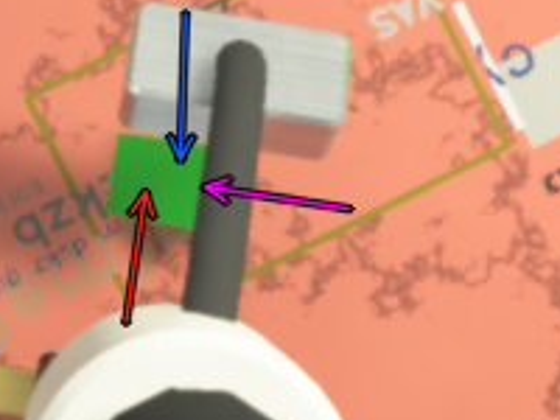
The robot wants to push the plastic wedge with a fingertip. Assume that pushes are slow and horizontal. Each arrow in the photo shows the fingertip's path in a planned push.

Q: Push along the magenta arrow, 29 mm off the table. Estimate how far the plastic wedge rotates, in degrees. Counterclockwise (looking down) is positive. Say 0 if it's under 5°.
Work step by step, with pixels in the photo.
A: The push goes from (349, 208) to (205, 187).
In the photo, it goes mostly left.
The center of mass is at (180, 183). Projected to the push's height, it's at (184, 184).
The push's line passes through the center of mass.
Pushing left, through the center of mass, slides it with almost no turn.
Answer: 0
